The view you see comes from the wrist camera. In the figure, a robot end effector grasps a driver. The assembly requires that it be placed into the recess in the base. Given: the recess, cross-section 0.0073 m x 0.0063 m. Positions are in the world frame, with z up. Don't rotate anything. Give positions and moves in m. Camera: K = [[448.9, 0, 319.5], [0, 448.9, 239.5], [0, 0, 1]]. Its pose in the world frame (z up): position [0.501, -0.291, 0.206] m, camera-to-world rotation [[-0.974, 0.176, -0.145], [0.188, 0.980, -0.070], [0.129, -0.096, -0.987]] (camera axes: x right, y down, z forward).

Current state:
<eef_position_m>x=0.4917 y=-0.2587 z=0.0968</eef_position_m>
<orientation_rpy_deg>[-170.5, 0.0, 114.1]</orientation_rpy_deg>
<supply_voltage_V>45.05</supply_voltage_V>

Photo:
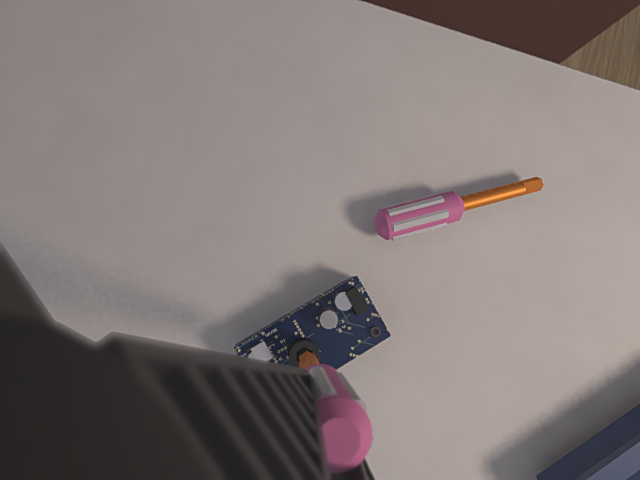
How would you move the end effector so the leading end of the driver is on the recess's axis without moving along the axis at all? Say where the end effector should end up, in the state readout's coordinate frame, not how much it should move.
x=0.4917 y=-0.2587 z=0.0968

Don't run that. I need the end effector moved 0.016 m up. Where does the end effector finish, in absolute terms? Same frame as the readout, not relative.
x=0.4917 y=-0.2587 z=0.1128
